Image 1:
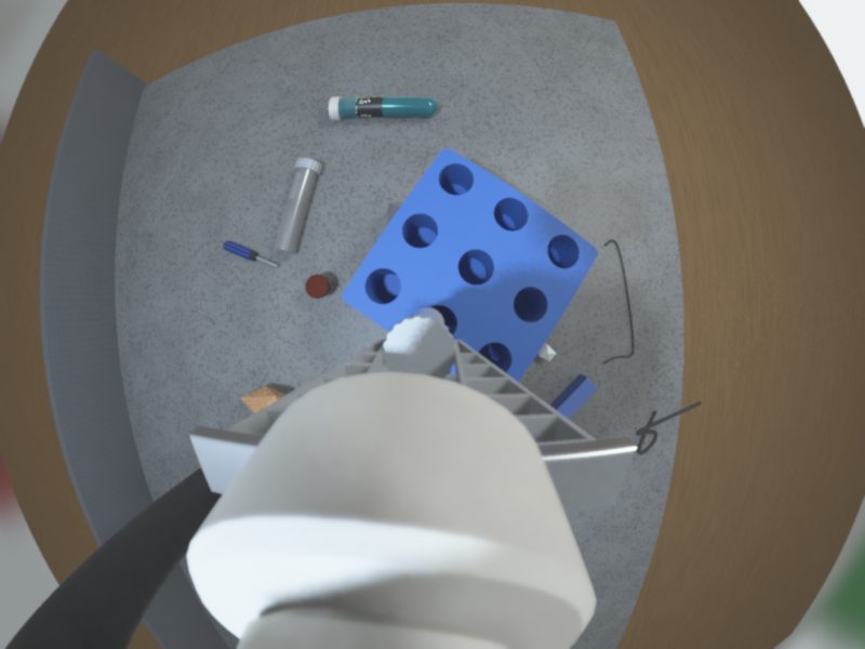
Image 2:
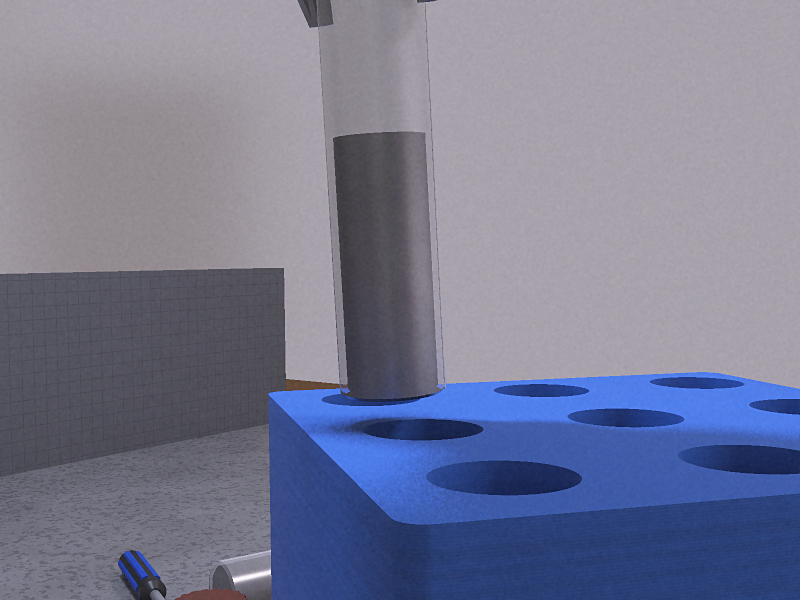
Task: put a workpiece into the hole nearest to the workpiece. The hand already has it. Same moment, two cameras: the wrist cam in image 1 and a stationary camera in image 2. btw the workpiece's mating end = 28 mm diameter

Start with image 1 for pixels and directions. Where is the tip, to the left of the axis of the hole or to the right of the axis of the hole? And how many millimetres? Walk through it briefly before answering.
Tip at [427, 324], hole at [438, 323]
Gap along the axis ≈ 8.8 mm
Pushed straight in, it lands at [427, 323]
Its miss has a component of 11.3 px to the left
Scale that way ≈ 1.18 px/mm
Offset = 11.3 / 1.18 = 9.6 mm
So: left, 9.6 mm
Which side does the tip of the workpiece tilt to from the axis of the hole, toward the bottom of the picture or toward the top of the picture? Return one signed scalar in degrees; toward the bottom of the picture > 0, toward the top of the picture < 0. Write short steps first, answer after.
Tip at [427, 324]
50 mm back along its center line: [425, 332]
If it were straight, that would be at [425, 328]
The difference has a component of 4.8 px toward the bottom of the picture
At about 1.47 px/mm, that's 4.8 / 1.47 = 3.3 mm
Its back end leans asin(3.3 / 50) = 4° that way, so its tip points toward the top of the picture
So: -4
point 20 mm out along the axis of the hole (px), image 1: [439, 324]
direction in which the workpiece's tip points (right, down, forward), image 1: [0.02, -0.11, 0.99]
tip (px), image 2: [393, 392]
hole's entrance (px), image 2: [422, 429]
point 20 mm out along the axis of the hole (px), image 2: [422, 351]
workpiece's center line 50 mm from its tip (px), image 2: [382, 202]
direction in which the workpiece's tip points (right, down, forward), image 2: [0.05, 0.99, 0.09]
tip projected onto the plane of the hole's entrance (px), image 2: [393, 425]
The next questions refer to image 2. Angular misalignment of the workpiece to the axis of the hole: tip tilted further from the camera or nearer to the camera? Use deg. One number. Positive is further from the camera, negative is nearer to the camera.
3
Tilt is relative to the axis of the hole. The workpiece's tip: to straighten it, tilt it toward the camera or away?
Toward, by 3°.
